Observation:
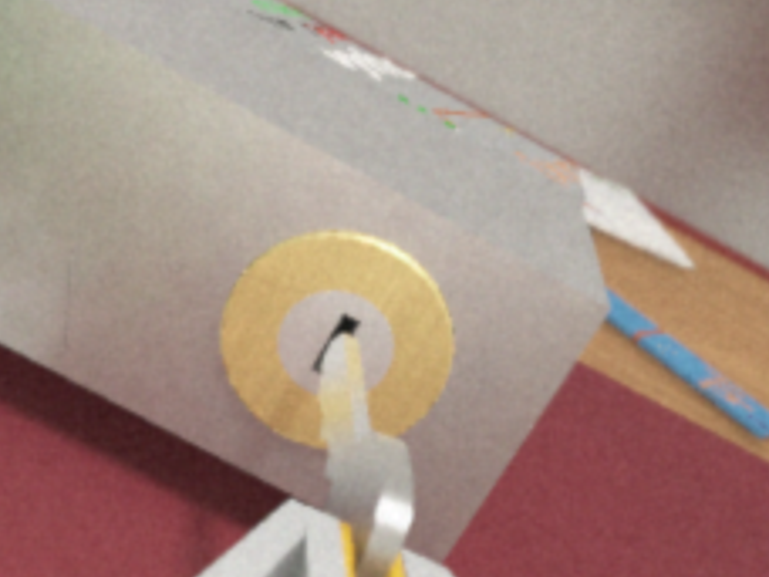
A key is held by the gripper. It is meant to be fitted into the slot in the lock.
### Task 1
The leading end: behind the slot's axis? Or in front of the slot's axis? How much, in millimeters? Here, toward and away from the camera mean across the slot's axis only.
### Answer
In front, 0.2 mm
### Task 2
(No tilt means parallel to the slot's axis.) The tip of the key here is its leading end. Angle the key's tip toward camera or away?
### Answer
away
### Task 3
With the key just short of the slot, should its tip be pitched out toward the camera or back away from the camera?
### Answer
Back away from the camera
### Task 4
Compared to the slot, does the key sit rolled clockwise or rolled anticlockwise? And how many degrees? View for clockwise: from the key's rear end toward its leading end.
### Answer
Anticlockwise, 4°
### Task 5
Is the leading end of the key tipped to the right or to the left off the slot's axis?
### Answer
Left
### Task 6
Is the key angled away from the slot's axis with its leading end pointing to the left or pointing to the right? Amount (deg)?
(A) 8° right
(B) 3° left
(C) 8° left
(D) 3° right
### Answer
C
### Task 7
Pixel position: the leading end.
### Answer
(334, 353)
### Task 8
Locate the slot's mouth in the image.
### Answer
(335, 345)
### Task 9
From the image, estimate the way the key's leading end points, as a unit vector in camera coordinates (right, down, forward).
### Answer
[-0.03, -0.39, 0.92]
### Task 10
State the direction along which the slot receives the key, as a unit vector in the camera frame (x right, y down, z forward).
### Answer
[0.10, -0.34, 0.94]
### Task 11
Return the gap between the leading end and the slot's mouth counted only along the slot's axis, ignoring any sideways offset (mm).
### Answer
3.0 mm
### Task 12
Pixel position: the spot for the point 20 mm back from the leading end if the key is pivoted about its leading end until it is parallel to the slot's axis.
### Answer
(318, 426)
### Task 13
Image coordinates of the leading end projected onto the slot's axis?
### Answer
(333, 355)
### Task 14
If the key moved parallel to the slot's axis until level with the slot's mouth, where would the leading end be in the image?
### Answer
(336, 343)
